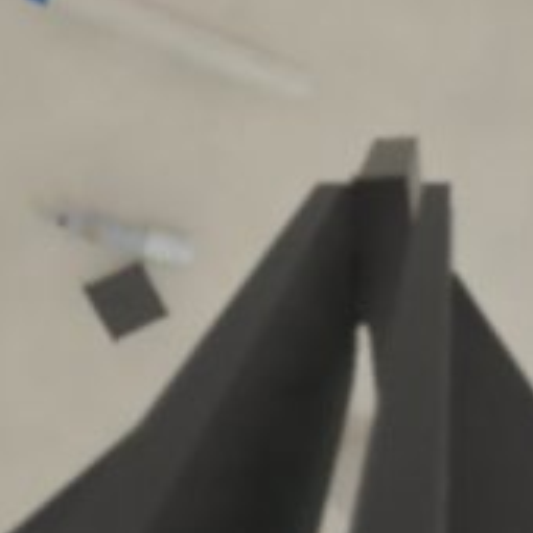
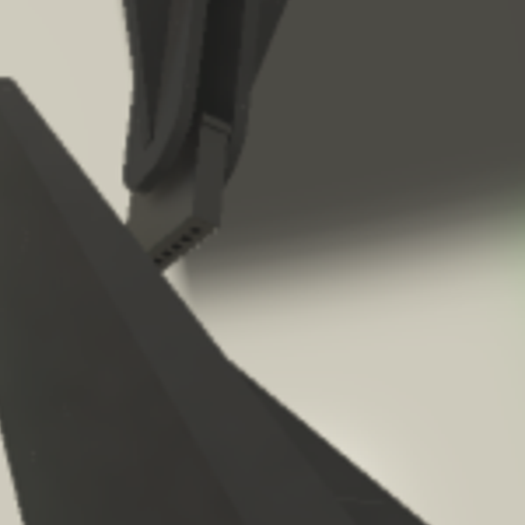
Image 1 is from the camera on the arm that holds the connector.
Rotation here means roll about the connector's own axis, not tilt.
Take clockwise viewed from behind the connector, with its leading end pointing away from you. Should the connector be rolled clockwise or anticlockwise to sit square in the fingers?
clockwise

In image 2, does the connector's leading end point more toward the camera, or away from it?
toward

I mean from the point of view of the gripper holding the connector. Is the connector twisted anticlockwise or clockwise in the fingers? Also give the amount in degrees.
4° anticlockwise

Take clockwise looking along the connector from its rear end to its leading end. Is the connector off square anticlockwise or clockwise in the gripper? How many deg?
4° anticlockwise
